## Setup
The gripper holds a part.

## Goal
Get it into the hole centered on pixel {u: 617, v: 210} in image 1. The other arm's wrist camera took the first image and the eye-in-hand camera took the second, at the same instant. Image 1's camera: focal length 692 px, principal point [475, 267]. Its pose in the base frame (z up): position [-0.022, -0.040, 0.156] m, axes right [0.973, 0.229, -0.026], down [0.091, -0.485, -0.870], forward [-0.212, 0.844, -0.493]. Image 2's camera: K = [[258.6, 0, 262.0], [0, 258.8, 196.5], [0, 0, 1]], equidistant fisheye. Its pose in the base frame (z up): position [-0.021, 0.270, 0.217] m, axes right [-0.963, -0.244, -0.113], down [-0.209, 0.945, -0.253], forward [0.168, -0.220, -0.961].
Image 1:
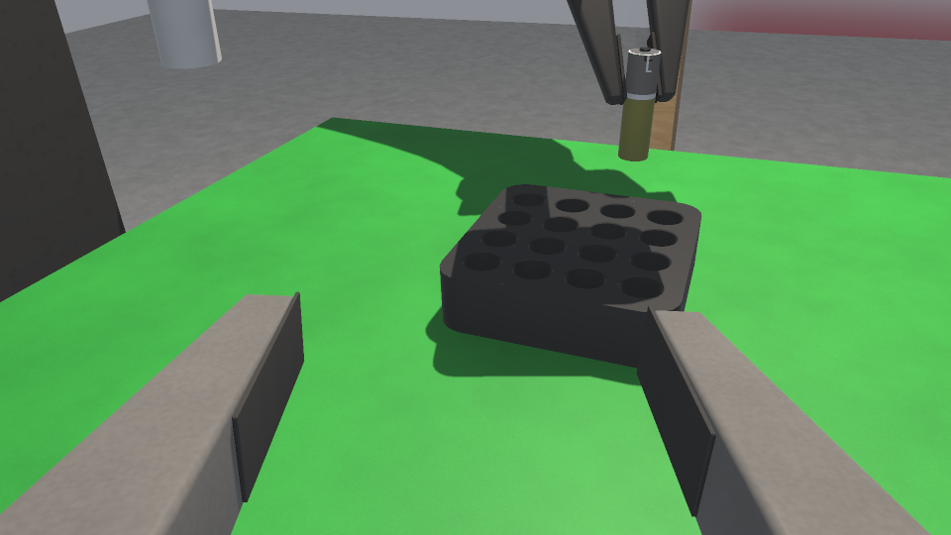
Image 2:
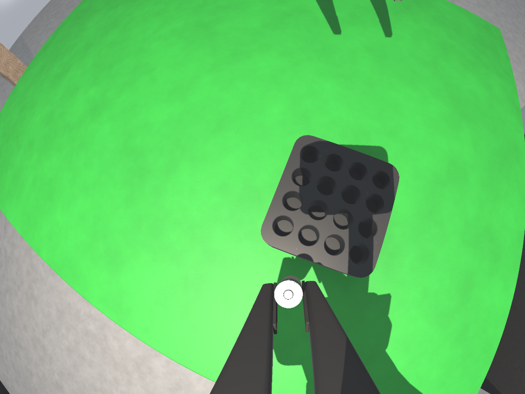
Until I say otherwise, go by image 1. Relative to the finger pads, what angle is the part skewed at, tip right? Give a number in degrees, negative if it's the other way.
-2

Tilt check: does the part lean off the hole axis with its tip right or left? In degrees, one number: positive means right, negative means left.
-1

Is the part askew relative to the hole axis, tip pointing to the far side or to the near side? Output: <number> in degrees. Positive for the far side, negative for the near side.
0

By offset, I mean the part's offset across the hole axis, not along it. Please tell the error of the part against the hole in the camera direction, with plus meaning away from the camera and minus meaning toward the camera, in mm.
+38.2 mm
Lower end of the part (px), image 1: [632, 156]
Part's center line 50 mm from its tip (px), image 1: [644, 50]
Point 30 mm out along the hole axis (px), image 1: [622, 146]
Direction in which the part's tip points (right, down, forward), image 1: [0.00, 0.87, 0.49]
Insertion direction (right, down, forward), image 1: [0.03, 0.87, 0.49]
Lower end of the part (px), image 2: [291, 285]
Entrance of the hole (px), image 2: [308, 235]
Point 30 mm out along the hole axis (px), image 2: [311, 230]
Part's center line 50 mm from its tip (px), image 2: [288, 294]
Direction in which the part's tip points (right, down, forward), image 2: [0.14, 0.25, 0.96]
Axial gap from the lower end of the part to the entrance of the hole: 11.5 mm
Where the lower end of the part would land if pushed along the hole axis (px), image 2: [291, 284]
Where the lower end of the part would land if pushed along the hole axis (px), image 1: [630, 179]

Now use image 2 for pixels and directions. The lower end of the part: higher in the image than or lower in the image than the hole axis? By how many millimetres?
Lower, 36.0 mm

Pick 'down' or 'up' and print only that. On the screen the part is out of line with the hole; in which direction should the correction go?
up

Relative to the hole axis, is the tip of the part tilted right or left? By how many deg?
Right, 1 deg

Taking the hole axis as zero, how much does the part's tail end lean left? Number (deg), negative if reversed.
1

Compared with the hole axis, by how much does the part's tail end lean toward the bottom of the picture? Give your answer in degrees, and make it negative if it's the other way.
0
